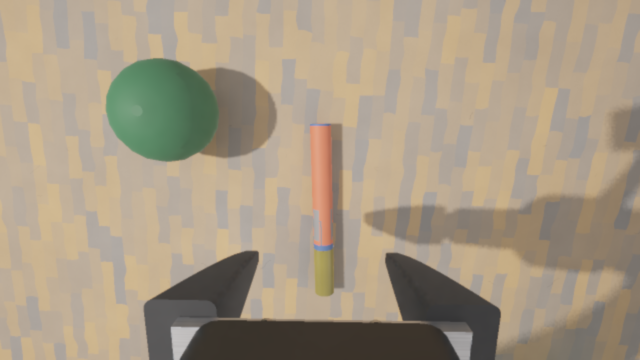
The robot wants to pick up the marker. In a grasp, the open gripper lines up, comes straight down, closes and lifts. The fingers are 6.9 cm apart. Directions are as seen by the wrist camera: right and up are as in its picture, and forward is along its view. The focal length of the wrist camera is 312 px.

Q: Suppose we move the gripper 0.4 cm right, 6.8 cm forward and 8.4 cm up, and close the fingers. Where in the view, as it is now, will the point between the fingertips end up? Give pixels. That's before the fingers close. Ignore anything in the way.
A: (326, 124)

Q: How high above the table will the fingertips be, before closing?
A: 0.7 cm

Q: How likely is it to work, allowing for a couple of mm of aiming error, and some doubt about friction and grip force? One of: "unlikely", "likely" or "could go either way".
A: likely
